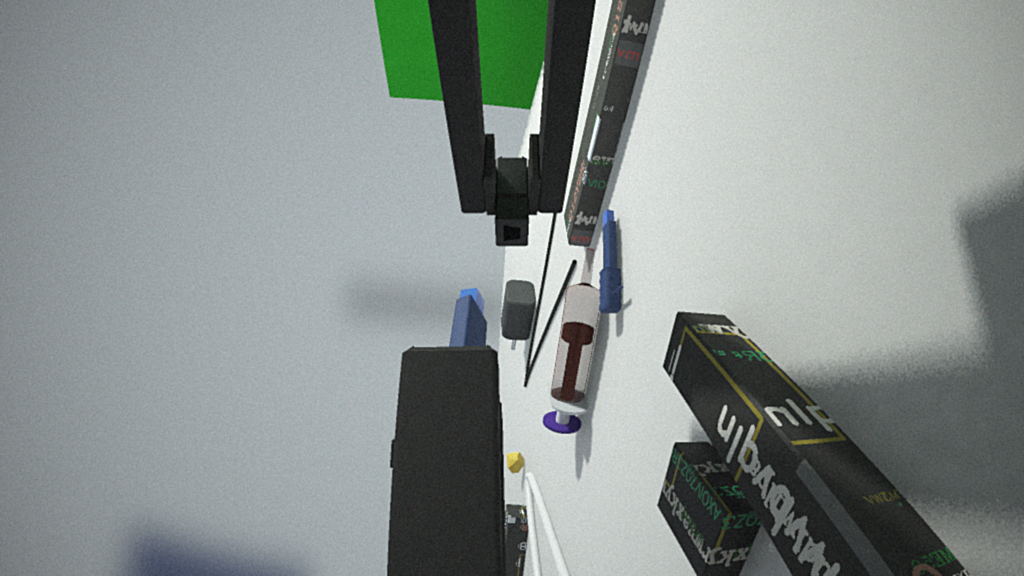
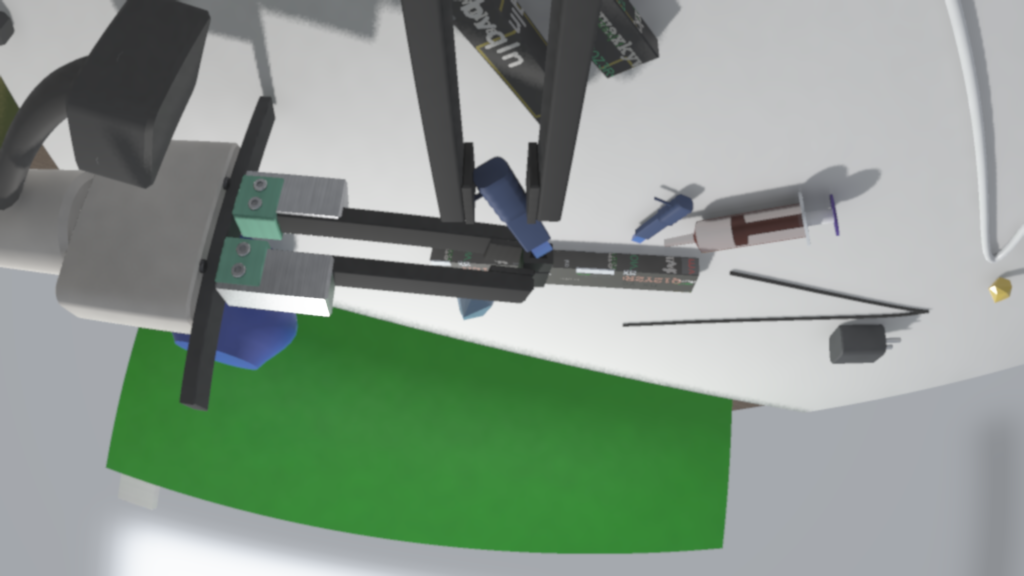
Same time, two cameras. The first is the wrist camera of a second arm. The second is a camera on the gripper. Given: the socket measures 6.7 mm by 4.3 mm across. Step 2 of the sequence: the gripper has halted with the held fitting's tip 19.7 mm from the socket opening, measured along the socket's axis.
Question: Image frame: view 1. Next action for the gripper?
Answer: Swing the held fitting's back end 25° to the far side, pivoting on its tip. Twist it 24° clockwise, as seen from its back end. Move the held fitting 9 mm right and 1 mm to the far side. Then push it straight in.
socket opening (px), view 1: [512, 233]
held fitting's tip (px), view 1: [473, 296]
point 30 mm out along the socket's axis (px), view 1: [512, 339]
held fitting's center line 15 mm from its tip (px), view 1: [469, 337]
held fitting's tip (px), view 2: [542, 249]
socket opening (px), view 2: [538, 252]
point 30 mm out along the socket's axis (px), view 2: [551, 209]
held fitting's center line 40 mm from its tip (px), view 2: [496, 181]
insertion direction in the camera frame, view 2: [-0.09, 0.38, 0.92]
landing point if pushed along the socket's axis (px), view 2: [534, 274]
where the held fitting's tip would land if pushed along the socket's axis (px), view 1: [477, 229]

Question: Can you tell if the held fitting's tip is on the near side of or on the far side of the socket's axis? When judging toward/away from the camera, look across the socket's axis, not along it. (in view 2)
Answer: near side

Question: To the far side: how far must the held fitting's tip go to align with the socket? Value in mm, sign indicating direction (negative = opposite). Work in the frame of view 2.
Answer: +9
